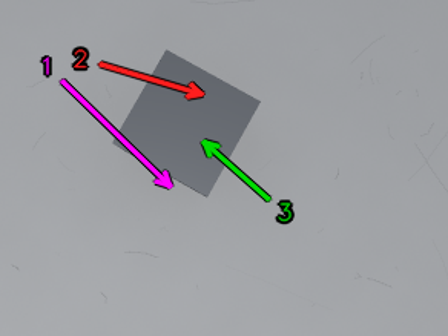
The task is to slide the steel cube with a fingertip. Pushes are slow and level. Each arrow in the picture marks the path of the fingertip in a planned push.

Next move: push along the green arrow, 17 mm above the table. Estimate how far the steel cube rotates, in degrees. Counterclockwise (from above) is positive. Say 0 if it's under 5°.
0
